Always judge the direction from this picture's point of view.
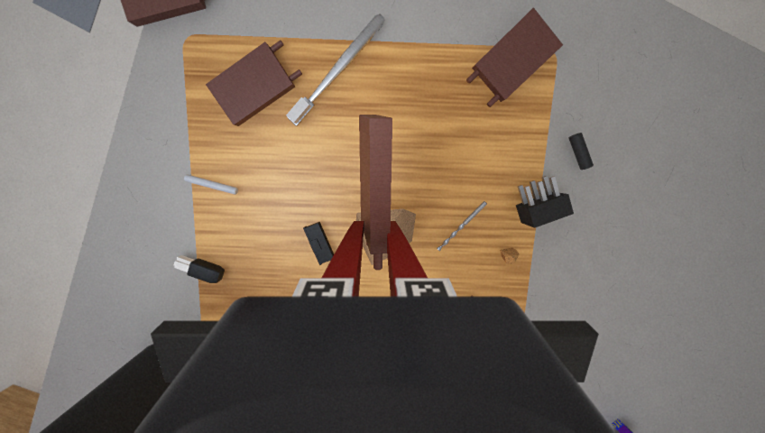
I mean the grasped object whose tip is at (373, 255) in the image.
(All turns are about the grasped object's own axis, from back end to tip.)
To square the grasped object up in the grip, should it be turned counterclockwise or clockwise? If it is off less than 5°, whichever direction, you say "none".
Clockwise
